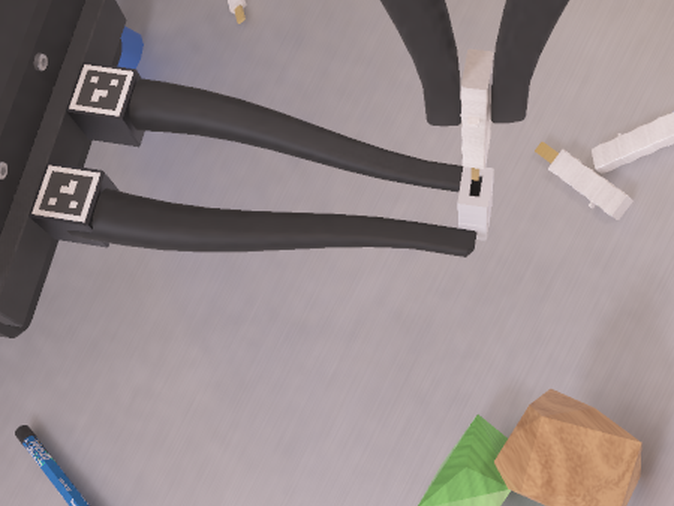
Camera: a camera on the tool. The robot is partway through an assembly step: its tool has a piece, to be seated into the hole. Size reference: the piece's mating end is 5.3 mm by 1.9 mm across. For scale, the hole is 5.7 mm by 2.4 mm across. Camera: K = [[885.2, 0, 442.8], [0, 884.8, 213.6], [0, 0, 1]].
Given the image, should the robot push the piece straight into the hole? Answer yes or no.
Yes. It's lined up and straight, so guide it straight in.

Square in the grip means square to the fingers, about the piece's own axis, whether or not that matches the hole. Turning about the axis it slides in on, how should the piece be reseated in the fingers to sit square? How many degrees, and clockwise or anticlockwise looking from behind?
11 degrees anticlockwise

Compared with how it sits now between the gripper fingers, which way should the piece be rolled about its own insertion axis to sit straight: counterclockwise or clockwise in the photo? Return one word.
counterclockwise
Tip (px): (476, 171)
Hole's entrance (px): (475, 185)
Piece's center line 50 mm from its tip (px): (477, 72)
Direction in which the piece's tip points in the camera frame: [0.03, 0.37, 0.93]
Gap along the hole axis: 10 mm
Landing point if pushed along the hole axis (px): (475, 186)
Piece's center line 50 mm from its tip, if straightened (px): (477, 72)
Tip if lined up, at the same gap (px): (476, 170)
